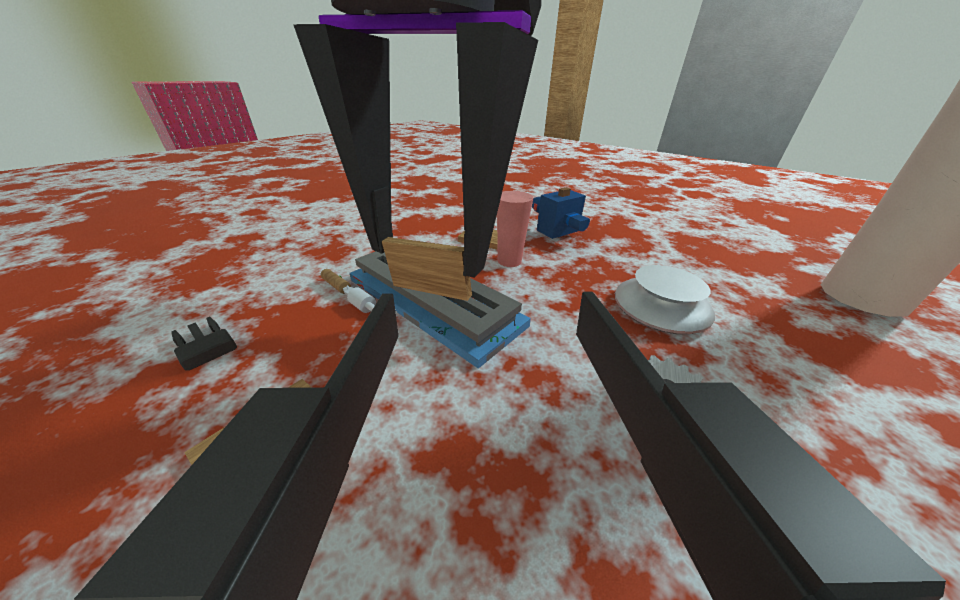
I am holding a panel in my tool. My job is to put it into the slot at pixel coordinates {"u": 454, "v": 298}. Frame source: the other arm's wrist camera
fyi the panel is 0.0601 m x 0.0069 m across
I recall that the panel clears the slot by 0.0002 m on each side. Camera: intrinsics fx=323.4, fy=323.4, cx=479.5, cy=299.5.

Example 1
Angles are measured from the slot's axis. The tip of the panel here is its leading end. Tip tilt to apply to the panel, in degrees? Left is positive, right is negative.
+5°

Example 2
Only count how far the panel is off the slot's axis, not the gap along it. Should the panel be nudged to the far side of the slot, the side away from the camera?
Yes

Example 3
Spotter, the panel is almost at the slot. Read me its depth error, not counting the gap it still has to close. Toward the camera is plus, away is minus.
+8.3 mm

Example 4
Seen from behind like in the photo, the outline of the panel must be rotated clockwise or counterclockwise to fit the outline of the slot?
clockwise

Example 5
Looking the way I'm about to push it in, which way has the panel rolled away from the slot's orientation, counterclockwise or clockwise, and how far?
Counterclockwise, 18°.

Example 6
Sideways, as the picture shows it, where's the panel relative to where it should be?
Too far left

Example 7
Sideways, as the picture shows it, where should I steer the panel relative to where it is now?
Further right
